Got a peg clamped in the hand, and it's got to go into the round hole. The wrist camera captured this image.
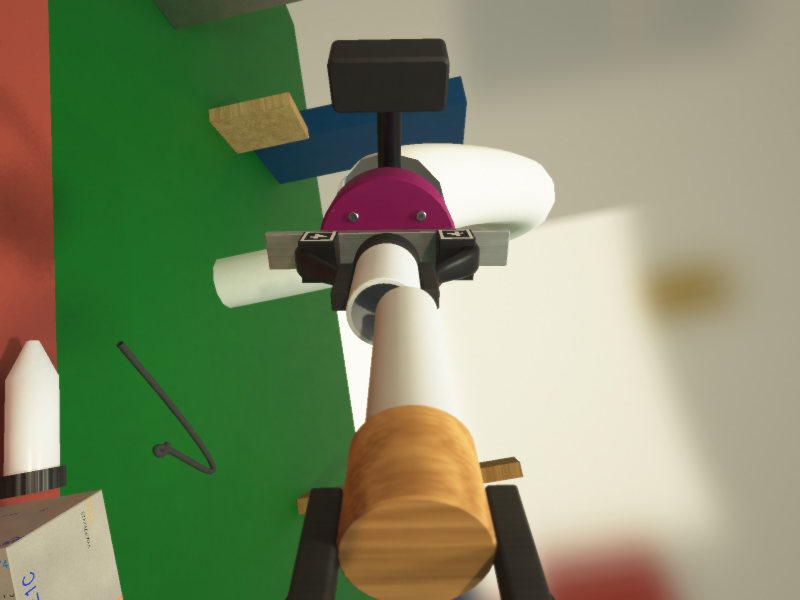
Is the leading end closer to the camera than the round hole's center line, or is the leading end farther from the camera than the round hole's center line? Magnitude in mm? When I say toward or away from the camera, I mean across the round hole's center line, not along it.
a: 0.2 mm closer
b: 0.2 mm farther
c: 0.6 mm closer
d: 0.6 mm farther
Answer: c
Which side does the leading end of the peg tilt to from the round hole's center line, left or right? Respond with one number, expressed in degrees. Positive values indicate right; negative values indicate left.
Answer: 0
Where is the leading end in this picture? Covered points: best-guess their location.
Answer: (406, 314)
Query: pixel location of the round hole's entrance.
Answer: (384, 314)
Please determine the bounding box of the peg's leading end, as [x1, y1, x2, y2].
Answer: [375, 286, 437, 341]
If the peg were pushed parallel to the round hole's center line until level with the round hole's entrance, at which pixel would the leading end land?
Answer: (406, 312)
